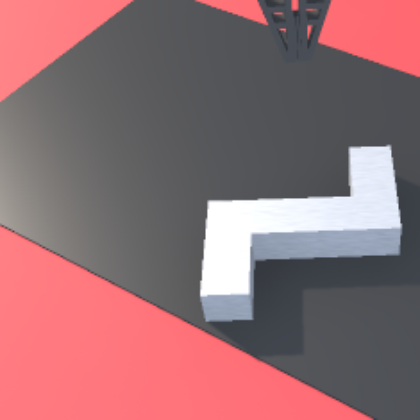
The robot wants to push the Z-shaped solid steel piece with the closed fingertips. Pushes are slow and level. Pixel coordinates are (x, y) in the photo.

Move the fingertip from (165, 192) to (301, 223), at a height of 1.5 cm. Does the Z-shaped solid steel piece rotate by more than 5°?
Yes.
